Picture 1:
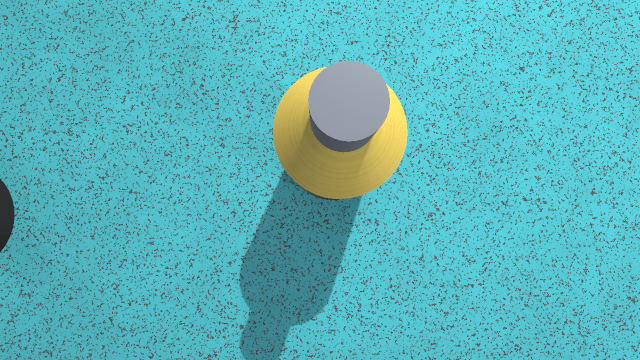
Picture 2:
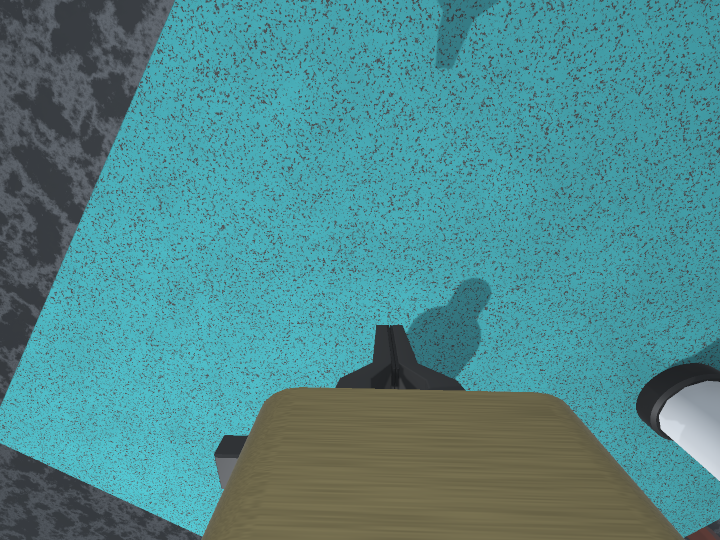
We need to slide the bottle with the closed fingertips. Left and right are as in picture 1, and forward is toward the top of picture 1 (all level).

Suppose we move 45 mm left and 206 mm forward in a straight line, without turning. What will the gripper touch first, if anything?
The bottle
